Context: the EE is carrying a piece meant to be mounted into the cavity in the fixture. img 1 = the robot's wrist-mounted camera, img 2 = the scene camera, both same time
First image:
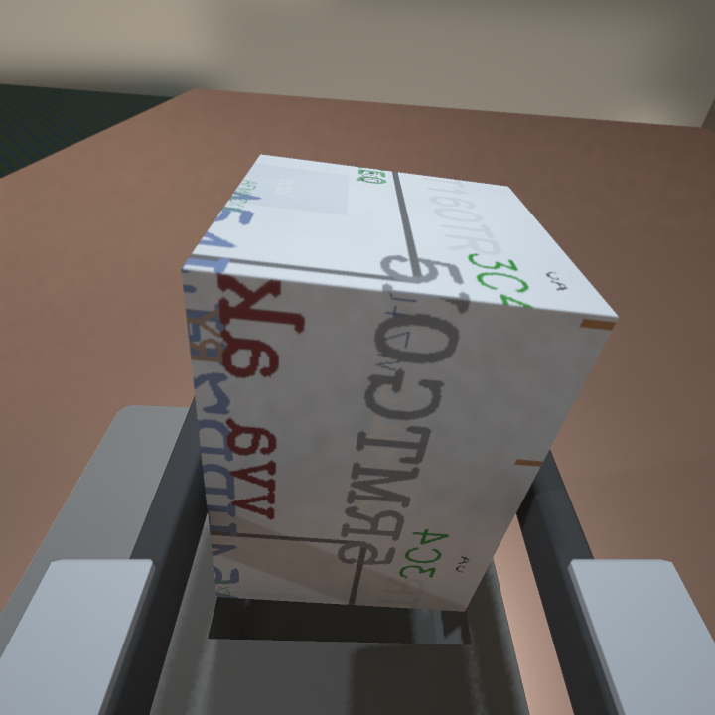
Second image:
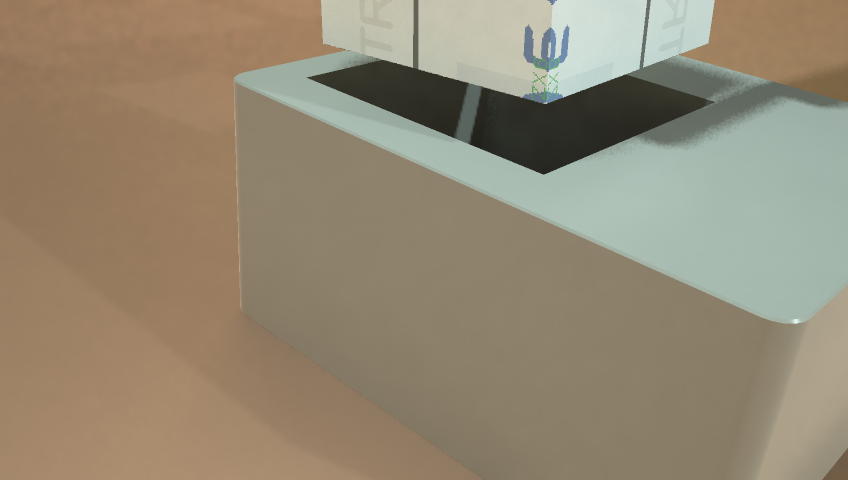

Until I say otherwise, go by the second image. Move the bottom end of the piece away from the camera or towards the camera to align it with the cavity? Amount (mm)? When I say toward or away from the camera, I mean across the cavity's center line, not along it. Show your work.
The second image: leading end at [516, 43], cavity at [513, 89]
The first image: leading end at [346, 499], cavity at [344, 523]
Let g be the gap along the axis, d the offset away from the second image's camera, and s the offset to the right in the second image
s ≈ -0.5 mm
In the second image it looks 9.9 mm out along the axis: 0.95 g + 0.31 d = 9.9
In the first image it looks 6.4 mm out along the axis: 0.54 g - 0.66 d - 0.52 s = 6.4
Solving: g = 10.6 mm, d = -0.6 mm
Answer: 0.6 mm away

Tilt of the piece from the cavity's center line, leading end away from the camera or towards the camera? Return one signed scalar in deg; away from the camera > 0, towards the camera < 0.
-1

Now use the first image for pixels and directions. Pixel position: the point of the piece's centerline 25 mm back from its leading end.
[356, 440]

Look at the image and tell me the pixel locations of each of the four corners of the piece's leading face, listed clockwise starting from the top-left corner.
[260, 418], [433, 433], [464, 611], [216, 597]

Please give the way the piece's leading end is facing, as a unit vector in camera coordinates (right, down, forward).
[-0.12, 0.80, 0.58]

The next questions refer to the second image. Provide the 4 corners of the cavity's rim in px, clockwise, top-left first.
[306, 77], [493, 34], [715, 102], [543, 174]

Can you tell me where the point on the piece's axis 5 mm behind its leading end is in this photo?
[518, 20]

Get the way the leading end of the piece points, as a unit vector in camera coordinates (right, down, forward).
[-0.01, 0.90, 0.44]

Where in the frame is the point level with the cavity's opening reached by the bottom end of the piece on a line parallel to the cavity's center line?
[511, 90]

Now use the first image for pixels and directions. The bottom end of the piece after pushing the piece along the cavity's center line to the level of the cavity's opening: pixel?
[344, 520]
